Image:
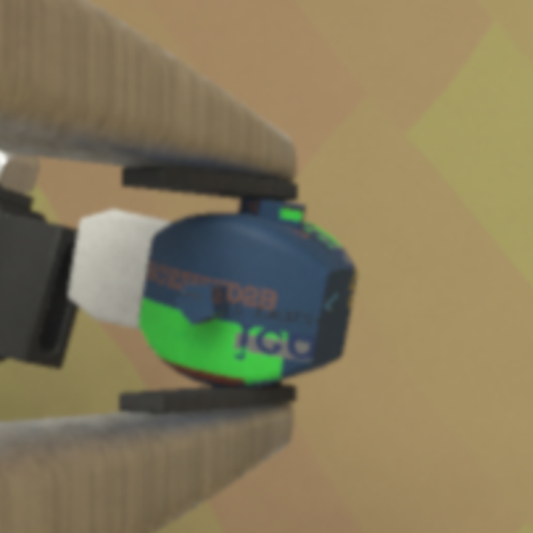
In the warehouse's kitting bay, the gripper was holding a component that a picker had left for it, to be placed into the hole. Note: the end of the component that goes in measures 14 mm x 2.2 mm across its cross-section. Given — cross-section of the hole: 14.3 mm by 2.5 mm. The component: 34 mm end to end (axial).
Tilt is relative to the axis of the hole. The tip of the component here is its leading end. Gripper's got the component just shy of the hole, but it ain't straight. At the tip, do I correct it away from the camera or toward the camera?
Away

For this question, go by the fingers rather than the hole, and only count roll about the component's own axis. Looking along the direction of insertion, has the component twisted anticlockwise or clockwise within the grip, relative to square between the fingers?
anticlockwise

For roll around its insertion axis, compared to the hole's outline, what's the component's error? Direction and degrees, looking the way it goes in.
Counterclockwise 11.0°

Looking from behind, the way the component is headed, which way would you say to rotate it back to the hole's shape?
Clockwise.

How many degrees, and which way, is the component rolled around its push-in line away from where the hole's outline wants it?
11.0° counterclockwise.

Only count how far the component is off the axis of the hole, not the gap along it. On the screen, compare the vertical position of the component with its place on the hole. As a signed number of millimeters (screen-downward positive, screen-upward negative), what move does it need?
+5 mm

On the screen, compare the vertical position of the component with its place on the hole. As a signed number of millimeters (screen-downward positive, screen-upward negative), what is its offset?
-5 mm
